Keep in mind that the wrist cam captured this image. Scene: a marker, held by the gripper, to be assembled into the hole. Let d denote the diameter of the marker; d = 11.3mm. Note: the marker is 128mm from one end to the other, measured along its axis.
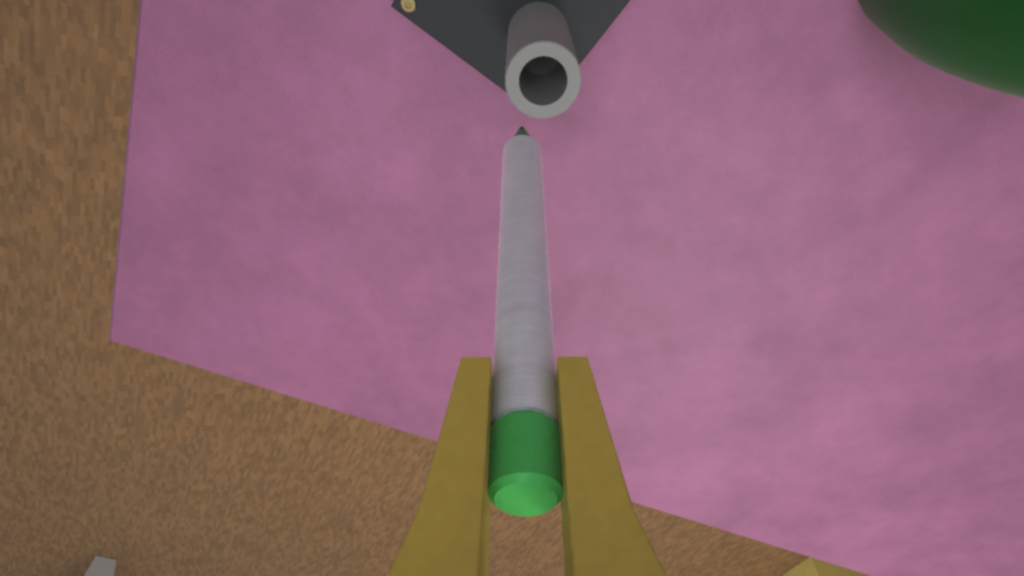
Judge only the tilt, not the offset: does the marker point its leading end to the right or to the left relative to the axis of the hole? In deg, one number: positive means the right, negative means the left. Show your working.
Leading end at (521, 128)
50 mm back along its center line: (522, 213)
If it were straight, that would be at (522, 203)
The difference has a component of 0.5 px to the left
At about 4.02 px/mm, that's 0.5 / 4.02 = 0.1 mm
Its rear end leans asin(0.1 / 50) = 0° that way
Answer: 0
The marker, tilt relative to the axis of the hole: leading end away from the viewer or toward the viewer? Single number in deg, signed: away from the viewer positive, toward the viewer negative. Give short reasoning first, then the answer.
If it were straight, the marker would be seen about 21° from end-on
It's seen about 24° from end-on
Its rear end leans 24 - 21 = 3° away from the viewer, so its leading end points toward the viewer
Answer: -3
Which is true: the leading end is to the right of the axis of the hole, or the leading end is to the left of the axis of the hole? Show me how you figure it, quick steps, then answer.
Leading end at (521, 128), hole at (543, 81)
Gap along the axis ≈ 18.8 mm
Pushed straight in, it lands at (521, 107)
Its miss has a component of 22.9 px to the left
Scale that way ≈ 2.97 px/mm
Offset = 22.9 / 2.97 = 7.7 mm
Answer: left
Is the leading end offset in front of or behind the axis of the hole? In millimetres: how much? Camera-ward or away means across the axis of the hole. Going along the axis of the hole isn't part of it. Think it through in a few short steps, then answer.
Leading end at (521, 128), hole at (543, 81)
Gap along the axis ≈ 18.8 mm
Pushed straight in, it lands at (521, 107)
Its miss has a component of 24.8 px away from the viewer
Scale that way ≈ 2.97 px/mm
Offset = 24.8 / 2.97 = 8.4 mm
Answer: 8.4 mm behind
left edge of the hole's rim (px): (518, 83)
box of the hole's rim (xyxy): [518, 56, 567, 105]
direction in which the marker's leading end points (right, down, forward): [0.01, -0.64, 0.77]
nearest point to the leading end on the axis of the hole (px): (545, 100)
